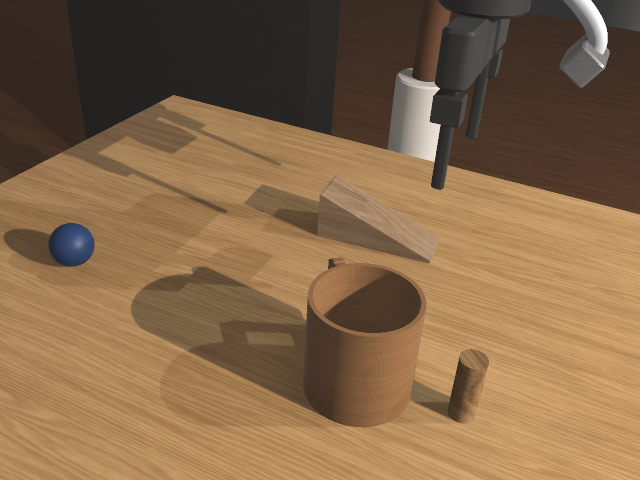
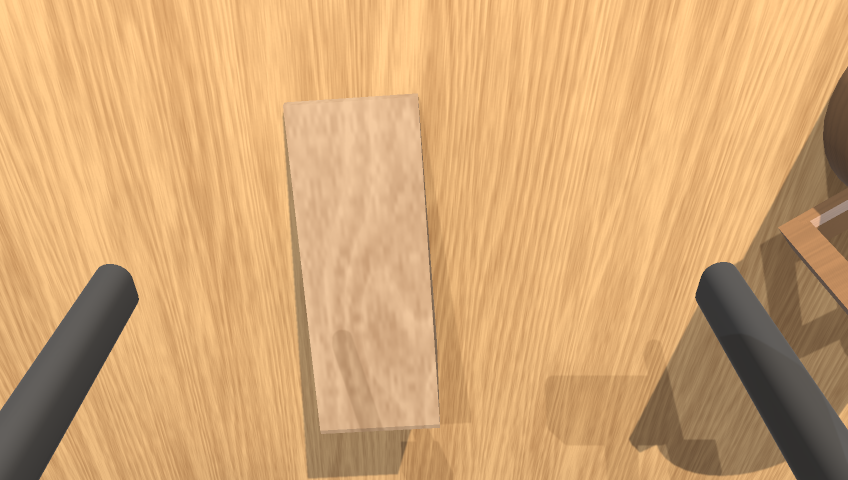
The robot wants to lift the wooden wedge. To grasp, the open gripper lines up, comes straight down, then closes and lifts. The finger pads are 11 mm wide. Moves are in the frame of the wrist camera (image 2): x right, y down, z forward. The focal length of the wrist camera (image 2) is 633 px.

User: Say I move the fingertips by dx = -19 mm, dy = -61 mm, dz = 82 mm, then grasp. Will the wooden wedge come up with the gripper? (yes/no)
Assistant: no

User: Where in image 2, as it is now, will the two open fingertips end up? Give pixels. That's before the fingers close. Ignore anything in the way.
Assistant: (193, 74) and (525, 74)

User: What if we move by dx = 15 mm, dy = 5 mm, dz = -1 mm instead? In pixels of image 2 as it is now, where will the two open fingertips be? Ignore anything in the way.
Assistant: (217, 311) and (780, 309)

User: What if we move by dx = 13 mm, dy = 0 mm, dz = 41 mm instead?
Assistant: (260, 271) and (675, 270)

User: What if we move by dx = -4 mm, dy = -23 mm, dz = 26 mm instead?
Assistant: (172, 173) and (630, 173)

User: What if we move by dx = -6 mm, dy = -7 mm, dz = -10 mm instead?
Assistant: (77, 245) and (685, 244)

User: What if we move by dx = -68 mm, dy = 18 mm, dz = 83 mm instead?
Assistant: (43, 321) and (375, 320)
